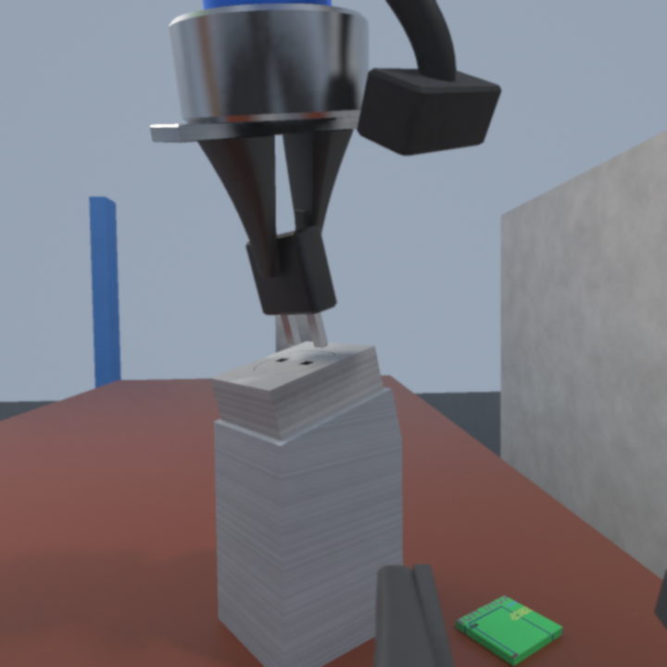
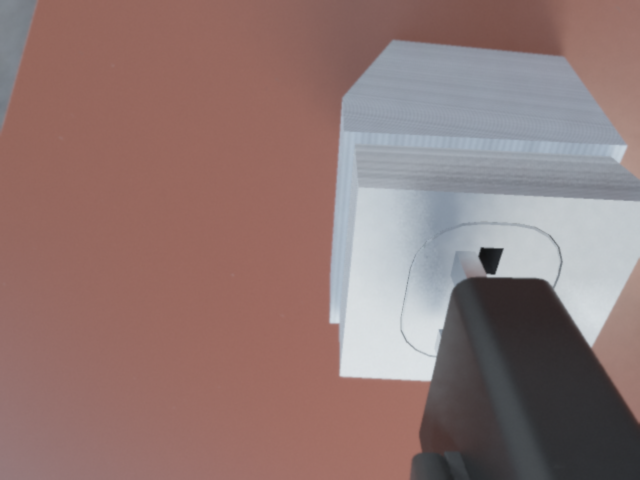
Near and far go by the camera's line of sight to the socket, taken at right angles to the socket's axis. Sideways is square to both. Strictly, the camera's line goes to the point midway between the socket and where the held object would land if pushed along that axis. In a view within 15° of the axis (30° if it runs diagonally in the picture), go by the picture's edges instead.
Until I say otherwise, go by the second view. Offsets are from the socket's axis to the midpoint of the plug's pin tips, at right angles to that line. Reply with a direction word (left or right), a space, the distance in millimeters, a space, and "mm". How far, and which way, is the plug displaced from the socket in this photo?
left 5.3 mm
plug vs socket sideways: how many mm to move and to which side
5.3 mm, right
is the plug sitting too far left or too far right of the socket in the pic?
too far left
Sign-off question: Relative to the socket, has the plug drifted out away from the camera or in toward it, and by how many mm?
In toward the camera, 6.8 mm
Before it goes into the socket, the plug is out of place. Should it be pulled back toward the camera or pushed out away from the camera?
Pushed out
